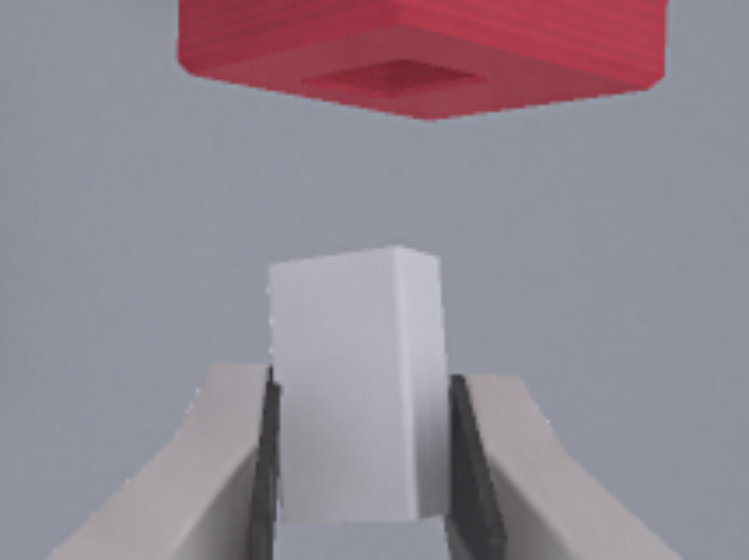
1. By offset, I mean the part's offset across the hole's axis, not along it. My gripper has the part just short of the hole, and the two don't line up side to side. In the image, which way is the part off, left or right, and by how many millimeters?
Left, 4 mm
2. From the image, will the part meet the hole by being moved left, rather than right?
No
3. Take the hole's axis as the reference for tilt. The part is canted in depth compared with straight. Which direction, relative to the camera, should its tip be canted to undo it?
Toward the camera
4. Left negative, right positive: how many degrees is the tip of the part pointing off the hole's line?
-6°
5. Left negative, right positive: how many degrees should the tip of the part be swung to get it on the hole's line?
6°
